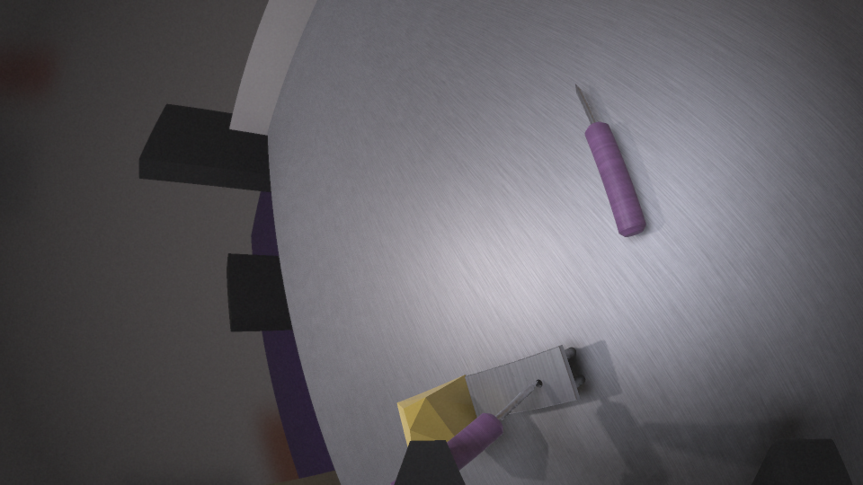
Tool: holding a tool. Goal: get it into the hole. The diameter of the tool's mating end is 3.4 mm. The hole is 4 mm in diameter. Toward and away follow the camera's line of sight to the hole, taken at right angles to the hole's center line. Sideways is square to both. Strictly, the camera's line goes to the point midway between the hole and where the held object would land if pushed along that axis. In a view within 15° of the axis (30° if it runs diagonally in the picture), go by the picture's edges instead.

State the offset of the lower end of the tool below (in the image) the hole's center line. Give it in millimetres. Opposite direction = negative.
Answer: -1.4
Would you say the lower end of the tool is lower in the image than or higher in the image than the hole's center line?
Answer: higher
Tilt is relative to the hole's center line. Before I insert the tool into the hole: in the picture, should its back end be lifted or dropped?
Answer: Lifted
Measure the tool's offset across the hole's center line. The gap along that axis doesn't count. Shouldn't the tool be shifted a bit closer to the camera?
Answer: No
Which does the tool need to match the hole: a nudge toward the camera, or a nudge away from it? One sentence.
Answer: It needs a nudge away from the camera.
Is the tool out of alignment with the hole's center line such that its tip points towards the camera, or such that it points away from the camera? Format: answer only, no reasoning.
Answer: towards
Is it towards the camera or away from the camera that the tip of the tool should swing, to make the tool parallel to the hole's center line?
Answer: away
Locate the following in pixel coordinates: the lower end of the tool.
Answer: (537, 381)
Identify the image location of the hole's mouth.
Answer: (538, 383)
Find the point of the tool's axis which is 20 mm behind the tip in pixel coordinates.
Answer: (505, 411)
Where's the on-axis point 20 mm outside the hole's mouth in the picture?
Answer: (512, 396)
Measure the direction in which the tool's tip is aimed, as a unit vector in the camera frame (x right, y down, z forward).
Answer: [0.77, -0.46, 0.44]
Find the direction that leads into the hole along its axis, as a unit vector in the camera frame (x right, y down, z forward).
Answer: [0.77, 0.07, 0.63]
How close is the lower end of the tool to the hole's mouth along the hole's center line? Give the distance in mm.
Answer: 2.1 mm
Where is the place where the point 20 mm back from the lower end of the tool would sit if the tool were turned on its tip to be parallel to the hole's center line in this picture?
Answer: (510, 394)
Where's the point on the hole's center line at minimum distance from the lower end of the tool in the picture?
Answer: (536, 384)
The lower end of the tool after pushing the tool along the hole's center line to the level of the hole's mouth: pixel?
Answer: (540, 379)
